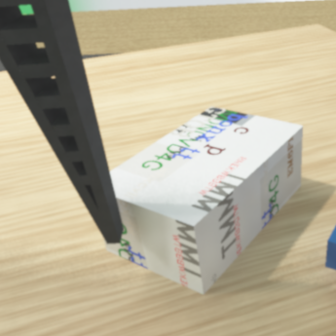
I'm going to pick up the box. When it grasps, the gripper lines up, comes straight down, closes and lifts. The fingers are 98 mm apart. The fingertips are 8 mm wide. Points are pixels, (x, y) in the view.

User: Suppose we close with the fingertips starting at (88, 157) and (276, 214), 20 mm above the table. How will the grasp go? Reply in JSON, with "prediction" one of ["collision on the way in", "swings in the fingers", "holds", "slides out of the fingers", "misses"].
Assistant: {"prediction": "holds"}
